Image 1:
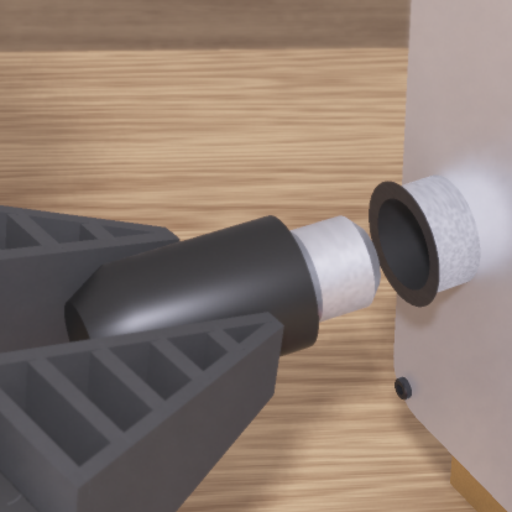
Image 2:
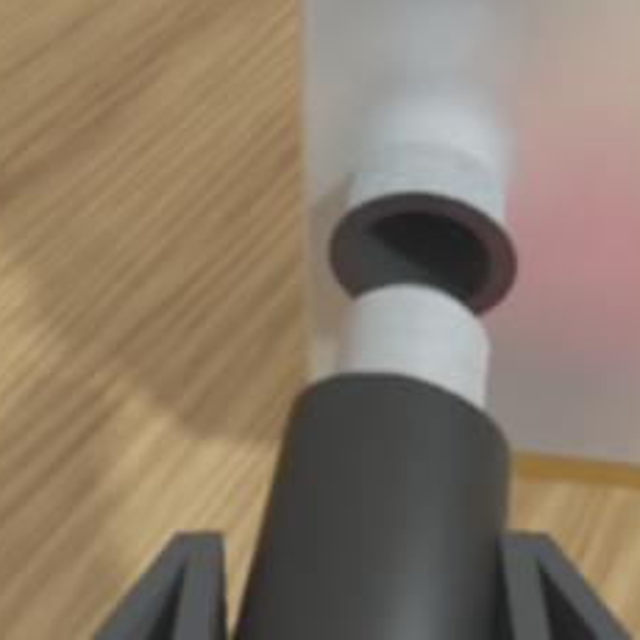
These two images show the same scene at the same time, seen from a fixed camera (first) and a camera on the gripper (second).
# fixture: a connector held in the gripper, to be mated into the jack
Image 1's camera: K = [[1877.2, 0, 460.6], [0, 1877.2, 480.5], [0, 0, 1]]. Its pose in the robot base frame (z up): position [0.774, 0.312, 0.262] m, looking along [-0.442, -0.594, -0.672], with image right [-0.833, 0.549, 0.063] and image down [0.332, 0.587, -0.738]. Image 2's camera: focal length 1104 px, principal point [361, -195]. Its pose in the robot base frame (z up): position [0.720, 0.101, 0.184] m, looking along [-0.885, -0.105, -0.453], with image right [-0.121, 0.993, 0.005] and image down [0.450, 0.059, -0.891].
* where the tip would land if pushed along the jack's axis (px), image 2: [422, 261]
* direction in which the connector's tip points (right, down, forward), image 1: [0.87, -0.32, 0.38]
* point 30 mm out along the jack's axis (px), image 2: [402, 532]
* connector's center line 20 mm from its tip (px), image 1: [254, 292]
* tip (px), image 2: [418, 317]
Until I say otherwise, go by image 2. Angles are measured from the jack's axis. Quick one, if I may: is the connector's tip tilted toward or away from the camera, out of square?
Toward
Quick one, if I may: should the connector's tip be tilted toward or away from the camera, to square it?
Away
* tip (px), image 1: [365, 257]
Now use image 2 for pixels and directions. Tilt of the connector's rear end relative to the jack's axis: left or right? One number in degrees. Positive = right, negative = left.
-4.5
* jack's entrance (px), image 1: [403, 244]
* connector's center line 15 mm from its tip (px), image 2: [396, 454]
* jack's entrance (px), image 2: [422, 260]
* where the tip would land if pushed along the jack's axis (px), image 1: [403, 244]
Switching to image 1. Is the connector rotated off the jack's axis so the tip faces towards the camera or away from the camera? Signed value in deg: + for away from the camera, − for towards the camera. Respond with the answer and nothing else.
-5.0
